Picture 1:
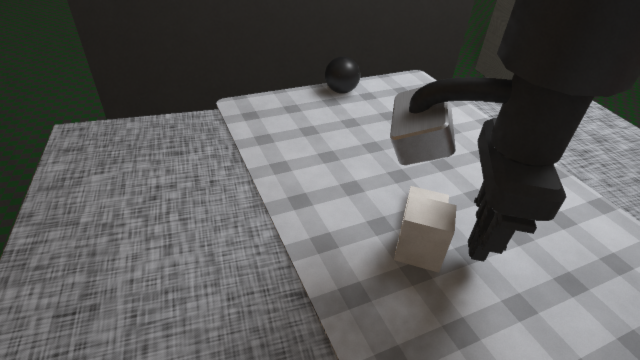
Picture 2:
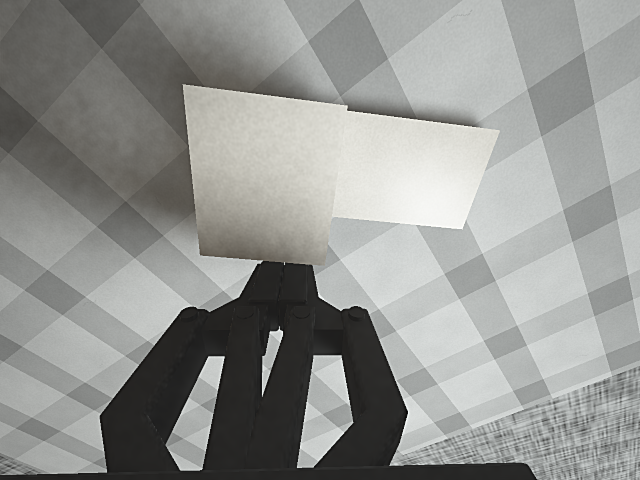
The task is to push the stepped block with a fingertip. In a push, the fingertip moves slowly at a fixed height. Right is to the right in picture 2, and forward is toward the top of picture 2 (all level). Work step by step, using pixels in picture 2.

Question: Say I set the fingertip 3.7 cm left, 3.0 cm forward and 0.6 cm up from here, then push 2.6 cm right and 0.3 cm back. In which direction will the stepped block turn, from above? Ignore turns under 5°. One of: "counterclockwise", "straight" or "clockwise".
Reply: Center of mass: [318, 170]
Path: [162, 205] to [244, 213]
Looking along the push, its line passes 1.6 cm right of the center of mass.
Pushing on the right turns it counterclockwise.
Answer: counterclockwise
